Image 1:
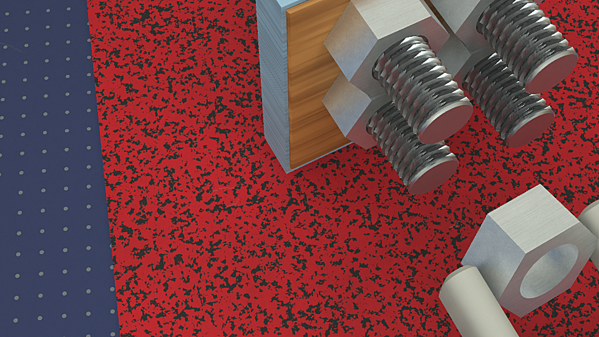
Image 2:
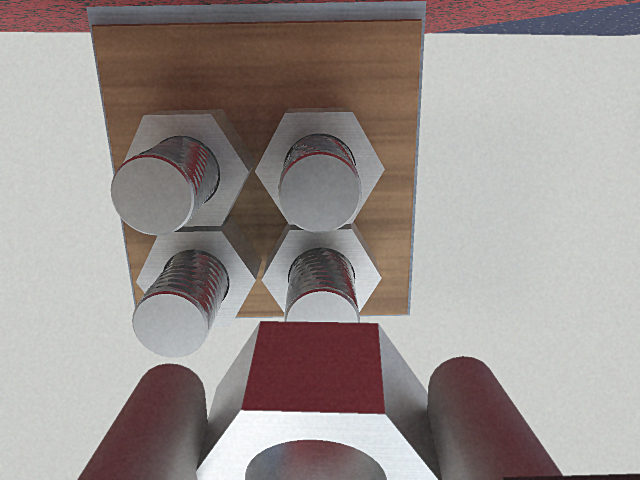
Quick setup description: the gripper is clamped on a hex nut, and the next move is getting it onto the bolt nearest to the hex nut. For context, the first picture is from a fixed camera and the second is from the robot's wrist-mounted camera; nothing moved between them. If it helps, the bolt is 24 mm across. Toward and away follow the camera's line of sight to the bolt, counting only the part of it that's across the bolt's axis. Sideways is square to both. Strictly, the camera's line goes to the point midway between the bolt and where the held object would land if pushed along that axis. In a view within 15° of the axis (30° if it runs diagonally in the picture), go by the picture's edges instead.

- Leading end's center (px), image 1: (511, 232)
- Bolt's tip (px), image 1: (447, 124)
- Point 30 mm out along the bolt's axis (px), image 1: (492, 189)
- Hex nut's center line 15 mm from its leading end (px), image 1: (539, 260)
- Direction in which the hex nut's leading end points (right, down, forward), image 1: [-0.50, -0.61, 0.61]
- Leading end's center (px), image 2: (321, 388)
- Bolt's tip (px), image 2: (322, 323)
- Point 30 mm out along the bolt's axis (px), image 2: (323, 384)
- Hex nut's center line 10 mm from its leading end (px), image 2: (318, 430)
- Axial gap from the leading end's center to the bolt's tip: 44.1 mm
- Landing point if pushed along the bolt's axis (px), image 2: (320, 296)
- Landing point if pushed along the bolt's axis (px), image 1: (445, 137)

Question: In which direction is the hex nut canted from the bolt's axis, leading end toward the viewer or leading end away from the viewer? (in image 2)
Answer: Toward

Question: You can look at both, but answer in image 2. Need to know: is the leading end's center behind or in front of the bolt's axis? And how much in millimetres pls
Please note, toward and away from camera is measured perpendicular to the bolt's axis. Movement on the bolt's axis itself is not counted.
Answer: In front, 9.4 mm

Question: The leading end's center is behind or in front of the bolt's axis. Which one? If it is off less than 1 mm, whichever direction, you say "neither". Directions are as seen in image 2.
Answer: In front

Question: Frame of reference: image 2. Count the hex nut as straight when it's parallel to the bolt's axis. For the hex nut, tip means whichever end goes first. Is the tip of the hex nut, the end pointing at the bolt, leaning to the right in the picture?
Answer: Yes

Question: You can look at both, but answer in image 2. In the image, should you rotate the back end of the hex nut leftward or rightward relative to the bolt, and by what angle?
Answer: Rightward, 3°
